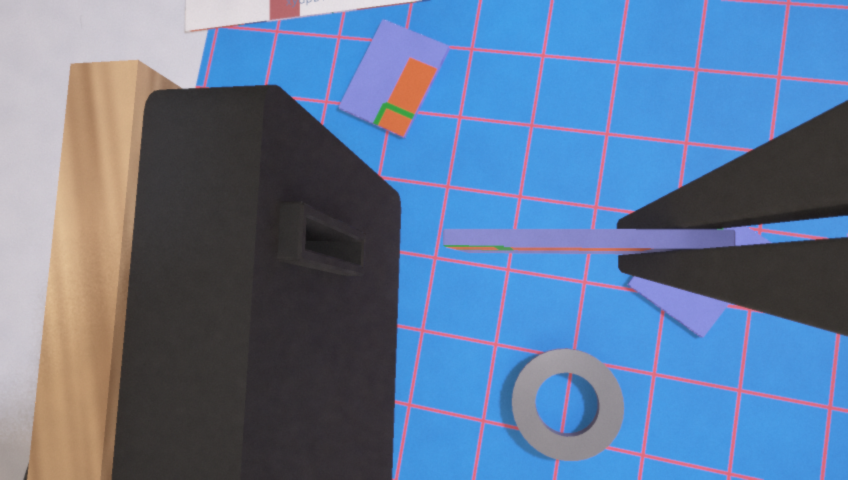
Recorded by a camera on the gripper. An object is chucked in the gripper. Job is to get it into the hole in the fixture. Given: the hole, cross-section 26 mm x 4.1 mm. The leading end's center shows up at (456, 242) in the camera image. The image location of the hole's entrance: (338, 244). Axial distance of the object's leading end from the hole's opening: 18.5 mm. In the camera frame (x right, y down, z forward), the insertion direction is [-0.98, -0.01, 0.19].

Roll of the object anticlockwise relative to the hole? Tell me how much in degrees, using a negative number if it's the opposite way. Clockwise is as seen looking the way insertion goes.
+4
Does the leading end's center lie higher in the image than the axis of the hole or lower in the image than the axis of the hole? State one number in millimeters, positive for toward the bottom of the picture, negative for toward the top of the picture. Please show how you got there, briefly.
Leading end at (456, 242), hole at (338, 244)
Gap along the axis ≈ 18.5 mm
Pushed straight in, it lands at (327, 241)
Its miss has a component of 2.5 px toward the top of the picture
Scale that way ≈ 6.81 px/mm
Offset = 2.5 / 6.81 = 0.4 mm
So: -0.4
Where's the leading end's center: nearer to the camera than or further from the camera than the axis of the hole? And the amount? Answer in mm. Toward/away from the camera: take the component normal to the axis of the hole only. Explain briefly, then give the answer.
Leading end at (456, 242), hole at (338, 244)
Gap along the axis ≈ 18.5 mm
Pushed straight in, it lands at (327, 241)
Its miss has a component of 11.6 px nearer to the camera
Scale that way ≈ 2.27 px/mm
Offset = 11.6 / 2.27 = 5.1 mm
So: 5.1 mm nearer
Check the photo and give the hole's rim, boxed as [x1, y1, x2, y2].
[306, 216, 363, 265]
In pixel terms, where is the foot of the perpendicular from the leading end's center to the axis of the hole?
(461, 245)
